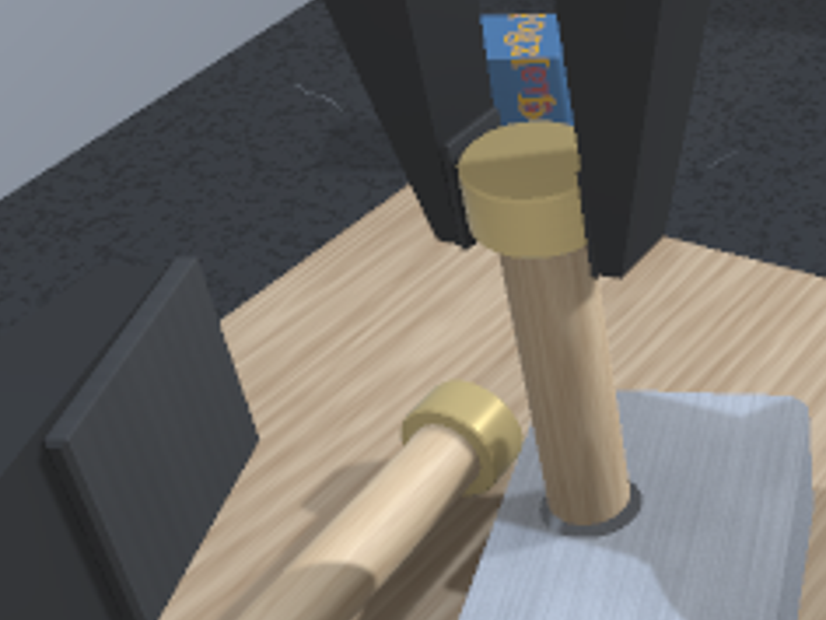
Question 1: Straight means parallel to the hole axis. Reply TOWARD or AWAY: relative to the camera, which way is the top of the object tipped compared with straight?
TOWARD
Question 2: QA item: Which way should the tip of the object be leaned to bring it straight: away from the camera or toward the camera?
The tip should be leaned 5° toward the camera.
